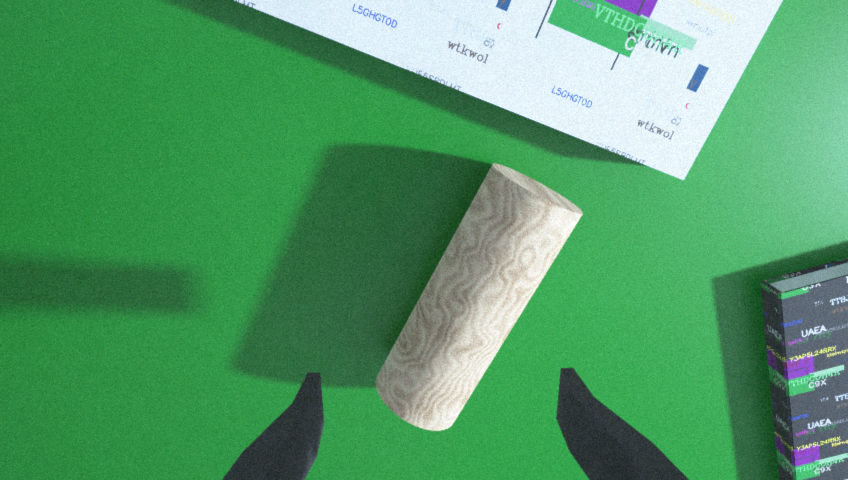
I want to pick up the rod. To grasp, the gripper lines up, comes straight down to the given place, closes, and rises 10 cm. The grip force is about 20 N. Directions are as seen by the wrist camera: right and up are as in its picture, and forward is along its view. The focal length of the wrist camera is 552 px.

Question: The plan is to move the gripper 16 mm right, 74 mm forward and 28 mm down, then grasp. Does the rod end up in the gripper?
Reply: No

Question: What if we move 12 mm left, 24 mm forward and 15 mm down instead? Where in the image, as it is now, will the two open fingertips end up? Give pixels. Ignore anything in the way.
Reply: (303, 418) and (513, 414)
